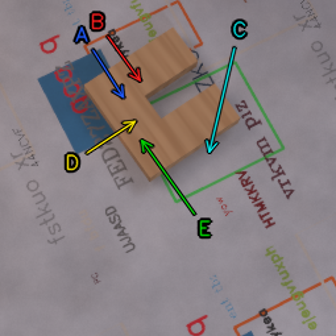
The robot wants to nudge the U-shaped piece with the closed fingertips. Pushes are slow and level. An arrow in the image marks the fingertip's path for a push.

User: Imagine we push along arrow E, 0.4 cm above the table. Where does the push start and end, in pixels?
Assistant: From (194, 214) to (141, 140)

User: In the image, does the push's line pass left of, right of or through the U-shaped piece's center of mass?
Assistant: Left of it

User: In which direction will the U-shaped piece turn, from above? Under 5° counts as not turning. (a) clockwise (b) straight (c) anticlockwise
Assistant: a
